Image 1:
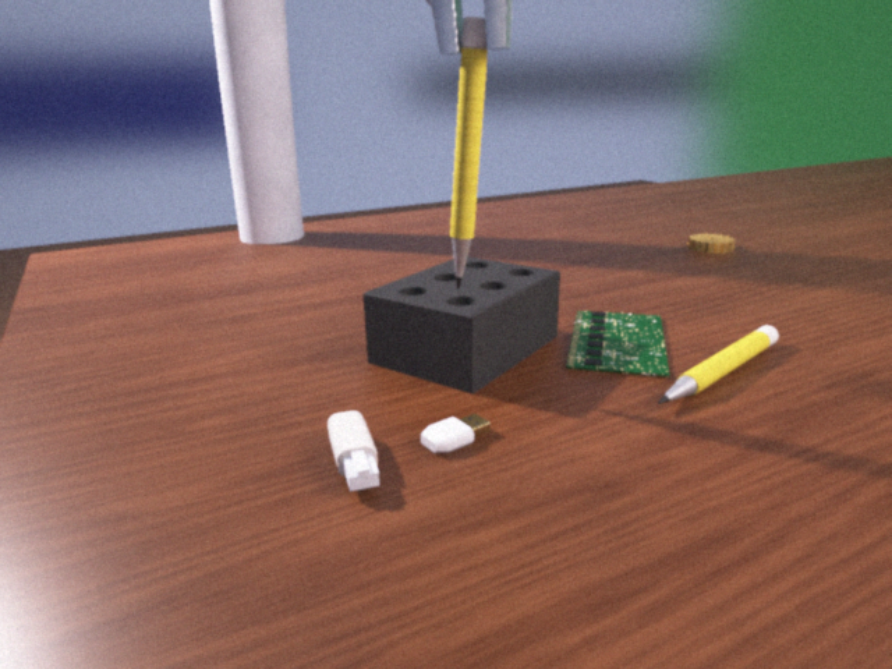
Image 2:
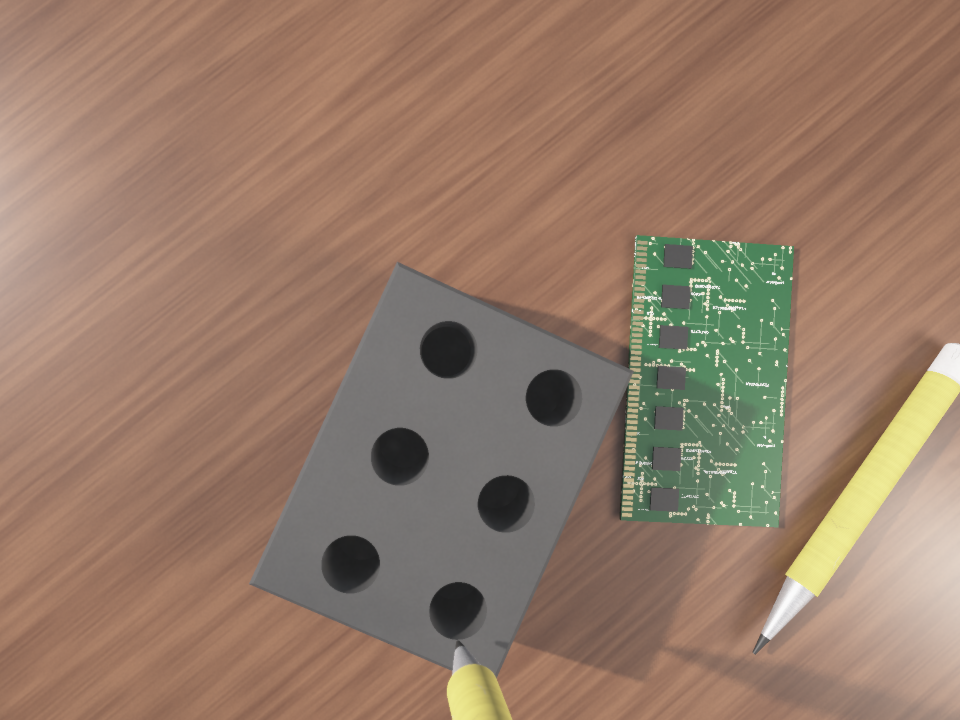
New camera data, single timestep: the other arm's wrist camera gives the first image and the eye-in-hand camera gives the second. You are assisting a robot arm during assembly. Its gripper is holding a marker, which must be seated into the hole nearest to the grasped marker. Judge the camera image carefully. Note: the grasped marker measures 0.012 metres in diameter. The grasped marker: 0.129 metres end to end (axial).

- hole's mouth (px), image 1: (460, 301)
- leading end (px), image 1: (458, 289)
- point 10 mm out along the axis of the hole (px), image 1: (460, 283)
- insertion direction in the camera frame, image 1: [0.02, 0.93, 0.36]
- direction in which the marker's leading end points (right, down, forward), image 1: [-0.06, 0.92, 0.38]
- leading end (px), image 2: (458, 642)
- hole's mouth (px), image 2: (458, 610)
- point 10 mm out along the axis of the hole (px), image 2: (459, 623)
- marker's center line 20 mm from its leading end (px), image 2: (467, 674)
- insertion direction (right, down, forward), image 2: [-0.07, 0.00, 1.00]
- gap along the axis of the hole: 8 mm
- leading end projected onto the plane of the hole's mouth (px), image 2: (457, 631)
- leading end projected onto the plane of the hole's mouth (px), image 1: (458, 304)

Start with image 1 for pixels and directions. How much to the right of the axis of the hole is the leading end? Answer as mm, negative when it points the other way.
-1

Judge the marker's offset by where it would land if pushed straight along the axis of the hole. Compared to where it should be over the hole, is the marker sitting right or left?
left

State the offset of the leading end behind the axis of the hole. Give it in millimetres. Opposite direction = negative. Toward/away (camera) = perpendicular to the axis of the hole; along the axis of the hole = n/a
-6

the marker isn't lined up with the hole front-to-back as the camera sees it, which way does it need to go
back, away from the camera

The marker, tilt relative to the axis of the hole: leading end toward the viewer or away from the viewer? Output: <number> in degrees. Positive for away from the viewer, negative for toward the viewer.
+1

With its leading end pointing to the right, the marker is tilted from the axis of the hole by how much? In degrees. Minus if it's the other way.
-5

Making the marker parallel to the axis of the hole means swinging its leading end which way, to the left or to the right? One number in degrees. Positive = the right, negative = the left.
+5

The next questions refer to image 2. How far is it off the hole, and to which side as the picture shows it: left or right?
1 mm to the left
